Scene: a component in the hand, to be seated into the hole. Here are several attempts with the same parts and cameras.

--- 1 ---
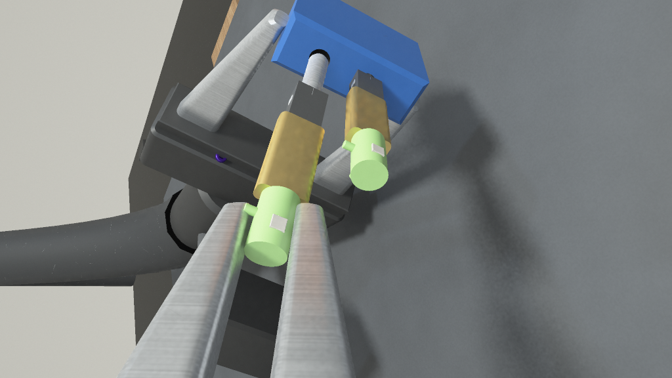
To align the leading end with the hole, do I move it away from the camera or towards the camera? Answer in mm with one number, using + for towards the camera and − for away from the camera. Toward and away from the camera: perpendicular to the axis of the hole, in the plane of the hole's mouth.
-2.9
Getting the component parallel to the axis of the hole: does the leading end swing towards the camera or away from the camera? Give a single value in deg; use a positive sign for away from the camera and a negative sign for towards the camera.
13
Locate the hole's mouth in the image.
(319, 59)
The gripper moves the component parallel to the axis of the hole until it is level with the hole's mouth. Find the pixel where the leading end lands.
(320, 49)
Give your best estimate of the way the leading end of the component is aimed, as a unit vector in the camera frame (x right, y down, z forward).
[0.13, -0.75, 0.65]
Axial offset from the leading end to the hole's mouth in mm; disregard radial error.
8.1 mm

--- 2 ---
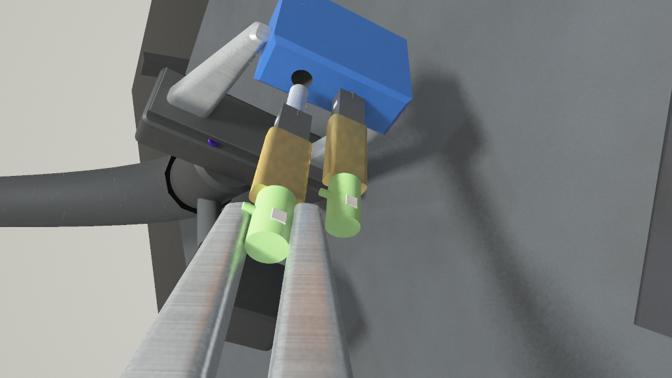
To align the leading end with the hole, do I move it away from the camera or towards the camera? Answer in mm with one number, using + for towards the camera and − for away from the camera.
2.1
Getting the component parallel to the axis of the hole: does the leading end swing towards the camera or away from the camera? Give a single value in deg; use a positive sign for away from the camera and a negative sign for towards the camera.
-10
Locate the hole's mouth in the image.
(301, 79)
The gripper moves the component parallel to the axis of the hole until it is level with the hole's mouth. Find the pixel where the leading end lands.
(300, 84)
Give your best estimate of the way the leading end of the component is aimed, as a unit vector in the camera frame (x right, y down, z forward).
[0.03, -0.62, 0.78]
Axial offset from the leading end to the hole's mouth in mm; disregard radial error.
3.1 mm

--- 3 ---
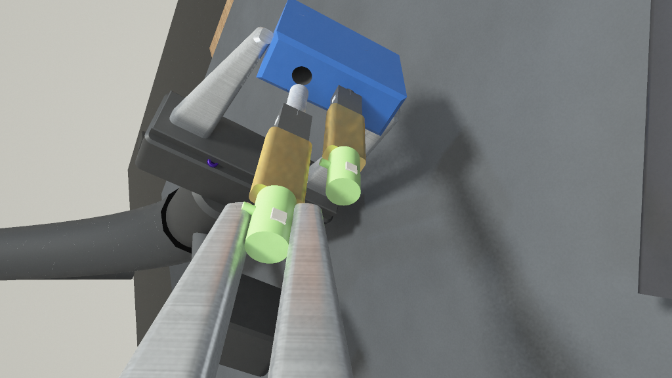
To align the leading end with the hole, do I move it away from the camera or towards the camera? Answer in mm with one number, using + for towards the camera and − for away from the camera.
-0.2
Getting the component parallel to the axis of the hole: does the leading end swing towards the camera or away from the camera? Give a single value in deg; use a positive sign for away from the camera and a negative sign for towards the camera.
0
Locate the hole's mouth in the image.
(301, 76)
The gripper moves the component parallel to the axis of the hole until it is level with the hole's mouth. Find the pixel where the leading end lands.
(302, 75)
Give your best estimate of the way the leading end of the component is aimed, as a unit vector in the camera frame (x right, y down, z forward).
[0.03, -0.62, 0.78]
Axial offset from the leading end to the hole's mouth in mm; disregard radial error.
10.8 mm

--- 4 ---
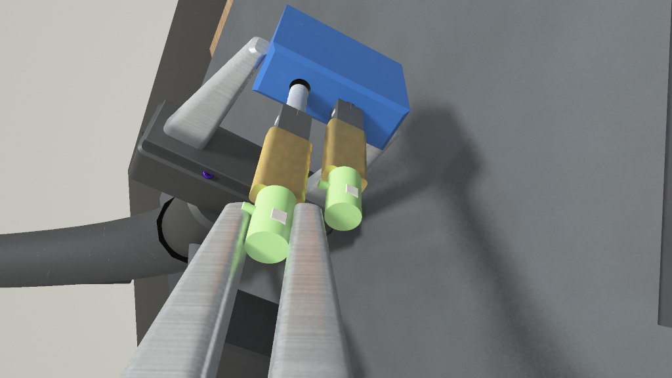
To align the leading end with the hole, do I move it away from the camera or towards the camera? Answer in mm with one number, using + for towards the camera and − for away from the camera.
0.0
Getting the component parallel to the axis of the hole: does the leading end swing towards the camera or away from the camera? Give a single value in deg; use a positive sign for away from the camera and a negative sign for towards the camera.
0
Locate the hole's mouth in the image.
(299, 88)
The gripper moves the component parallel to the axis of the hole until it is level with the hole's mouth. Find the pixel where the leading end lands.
(299, 88)
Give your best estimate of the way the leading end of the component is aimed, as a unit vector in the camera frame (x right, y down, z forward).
[0.03, -0.62, 0.78]
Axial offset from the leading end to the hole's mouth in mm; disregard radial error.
1.7 mm
